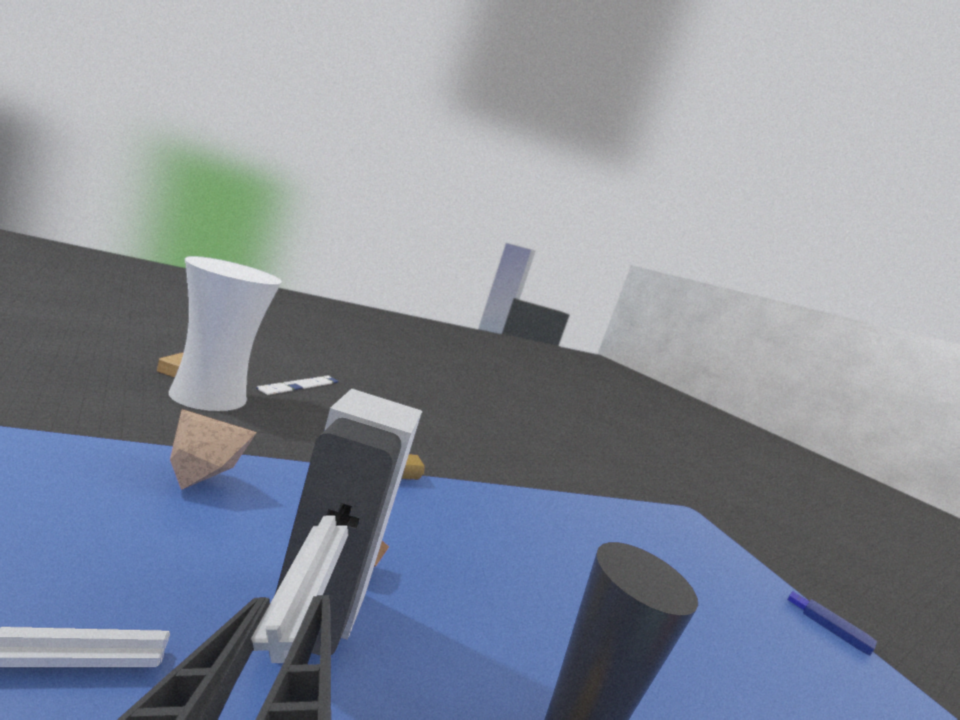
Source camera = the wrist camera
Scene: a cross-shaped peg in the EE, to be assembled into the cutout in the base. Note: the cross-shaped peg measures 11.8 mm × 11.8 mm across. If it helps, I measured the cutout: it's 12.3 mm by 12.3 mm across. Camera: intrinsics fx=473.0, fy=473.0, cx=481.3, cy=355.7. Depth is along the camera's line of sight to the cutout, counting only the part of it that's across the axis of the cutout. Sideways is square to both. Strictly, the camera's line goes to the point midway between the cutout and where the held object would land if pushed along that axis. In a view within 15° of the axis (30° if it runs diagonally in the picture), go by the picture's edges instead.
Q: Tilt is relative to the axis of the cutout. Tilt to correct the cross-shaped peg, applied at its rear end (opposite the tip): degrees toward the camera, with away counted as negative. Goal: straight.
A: 2°
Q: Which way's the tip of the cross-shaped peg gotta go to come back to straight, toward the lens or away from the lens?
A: Away
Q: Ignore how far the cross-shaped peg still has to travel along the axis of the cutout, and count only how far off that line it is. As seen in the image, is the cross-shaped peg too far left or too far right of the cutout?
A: Too far left
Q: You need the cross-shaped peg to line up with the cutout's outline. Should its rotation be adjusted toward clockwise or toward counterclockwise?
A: It should be adjusted toward clockwise.
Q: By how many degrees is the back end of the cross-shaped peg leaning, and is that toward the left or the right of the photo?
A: 3°, toward the right.
